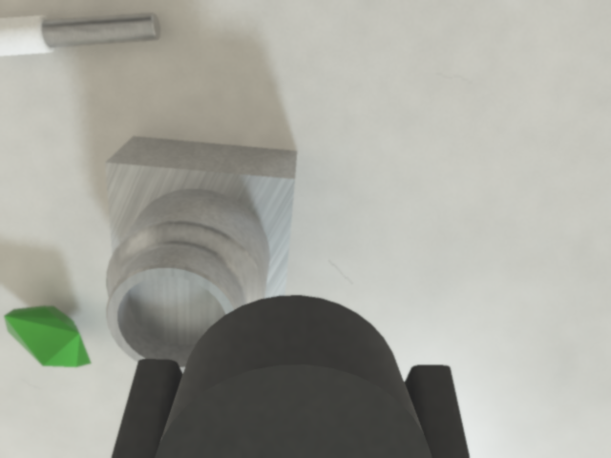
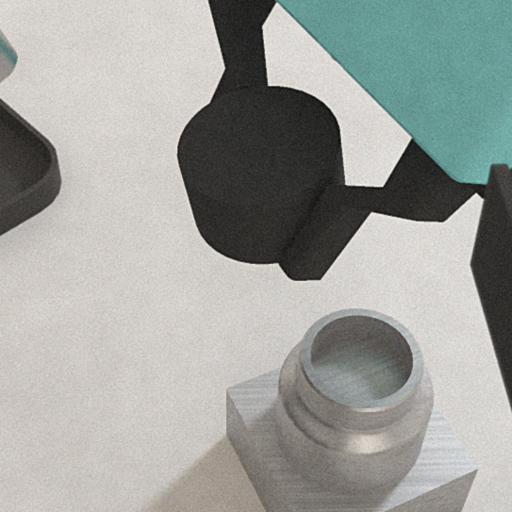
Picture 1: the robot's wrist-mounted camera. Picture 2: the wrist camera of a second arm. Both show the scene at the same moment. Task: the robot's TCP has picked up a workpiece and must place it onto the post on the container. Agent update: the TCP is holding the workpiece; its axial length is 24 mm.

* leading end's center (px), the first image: (292, 395)
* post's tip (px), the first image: (172, 323)
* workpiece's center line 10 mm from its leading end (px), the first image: (292, 429)
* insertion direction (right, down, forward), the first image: [0.01, -0.44, 0.90]
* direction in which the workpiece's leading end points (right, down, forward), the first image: [-0.04, -0.29, 0.96]
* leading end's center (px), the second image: (270, 203)
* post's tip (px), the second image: (361, 356)
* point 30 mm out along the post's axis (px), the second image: (373, 290)
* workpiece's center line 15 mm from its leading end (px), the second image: (262, 165)
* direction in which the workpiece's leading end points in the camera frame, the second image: [0.14, 0.64, 0.76]
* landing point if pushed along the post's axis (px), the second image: (265, 293)
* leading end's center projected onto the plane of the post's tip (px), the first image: (297, 286)
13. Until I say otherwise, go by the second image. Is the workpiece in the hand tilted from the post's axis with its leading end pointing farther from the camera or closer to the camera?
farther
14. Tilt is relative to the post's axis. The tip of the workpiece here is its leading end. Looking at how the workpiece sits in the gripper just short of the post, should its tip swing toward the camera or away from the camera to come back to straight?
Its tip should swing 3.7° toward the camera.
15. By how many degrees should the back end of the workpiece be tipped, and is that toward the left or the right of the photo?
8.9°, toward the right.
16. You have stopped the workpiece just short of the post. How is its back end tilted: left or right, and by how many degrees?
Left, 8.9°
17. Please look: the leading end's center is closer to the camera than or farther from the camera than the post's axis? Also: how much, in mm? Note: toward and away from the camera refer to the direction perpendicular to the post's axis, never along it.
18 mm farther
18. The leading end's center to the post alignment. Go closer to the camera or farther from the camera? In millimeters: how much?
18 mm closer
